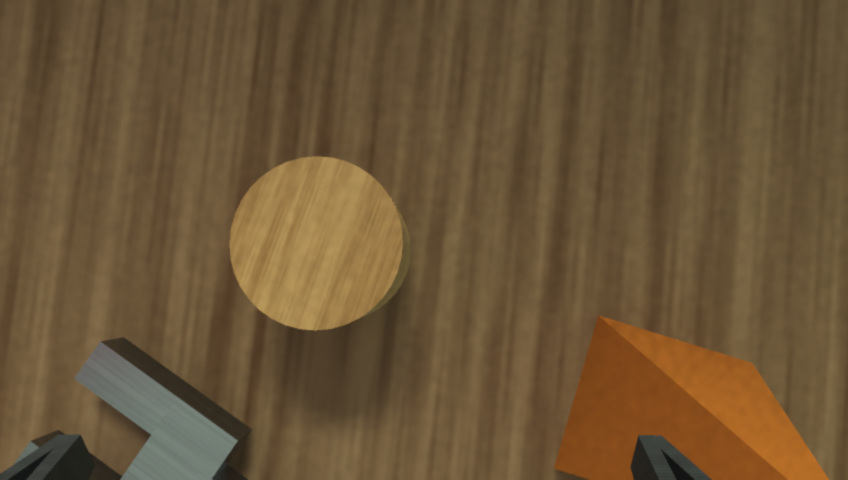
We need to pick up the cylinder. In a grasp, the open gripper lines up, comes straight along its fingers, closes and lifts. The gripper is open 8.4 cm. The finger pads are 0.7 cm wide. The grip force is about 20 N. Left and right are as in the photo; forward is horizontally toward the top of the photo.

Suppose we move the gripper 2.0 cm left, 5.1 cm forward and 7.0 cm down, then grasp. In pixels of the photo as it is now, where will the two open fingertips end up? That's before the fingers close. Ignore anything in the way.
[175, 191] and [473, 187]

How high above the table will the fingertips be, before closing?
2.8 cm

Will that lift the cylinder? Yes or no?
Yes
